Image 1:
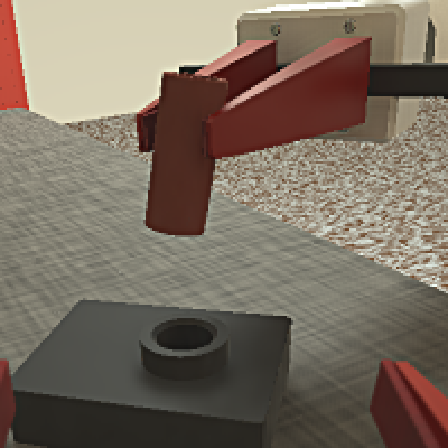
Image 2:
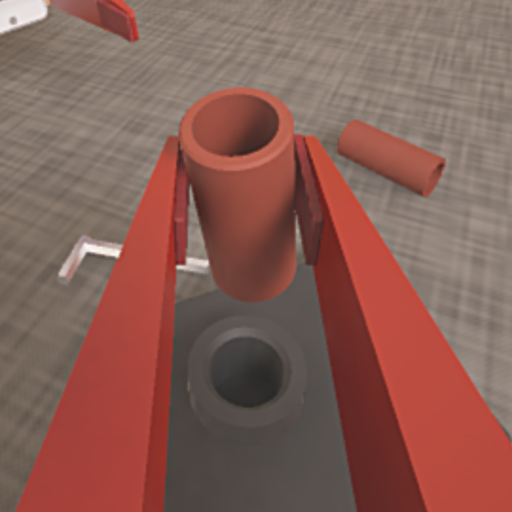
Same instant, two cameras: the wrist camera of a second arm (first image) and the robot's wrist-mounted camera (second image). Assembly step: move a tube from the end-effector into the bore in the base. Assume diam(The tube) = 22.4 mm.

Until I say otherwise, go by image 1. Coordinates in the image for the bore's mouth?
(184, 333)
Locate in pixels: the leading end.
(174, 227)
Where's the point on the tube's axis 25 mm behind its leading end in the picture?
(184, 157)
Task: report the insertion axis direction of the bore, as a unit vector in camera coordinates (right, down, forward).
[0.06, 0.85, 0.52]
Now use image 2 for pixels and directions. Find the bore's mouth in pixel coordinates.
(246, 366)
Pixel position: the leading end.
(252, 262)
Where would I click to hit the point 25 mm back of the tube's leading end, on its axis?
(245, 205)
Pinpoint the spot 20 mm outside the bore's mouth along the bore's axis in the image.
(248, 327)
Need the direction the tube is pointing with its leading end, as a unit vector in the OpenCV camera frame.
[0.12, 0.69, 0.71]
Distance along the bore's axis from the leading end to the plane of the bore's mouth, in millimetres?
46 mm
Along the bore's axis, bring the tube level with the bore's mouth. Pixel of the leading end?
(249, 360)
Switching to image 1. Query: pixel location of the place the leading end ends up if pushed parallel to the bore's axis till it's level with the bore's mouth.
(179, 335)
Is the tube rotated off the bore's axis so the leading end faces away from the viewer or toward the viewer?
toward
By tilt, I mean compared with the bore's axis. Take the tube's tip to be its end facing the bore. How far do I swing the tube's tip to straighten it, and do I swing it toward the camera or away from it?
4°, away from the camera
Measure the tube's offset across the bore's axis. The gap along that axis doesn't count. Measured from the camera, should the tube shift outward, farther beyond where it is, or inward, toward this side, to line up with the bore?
Outward
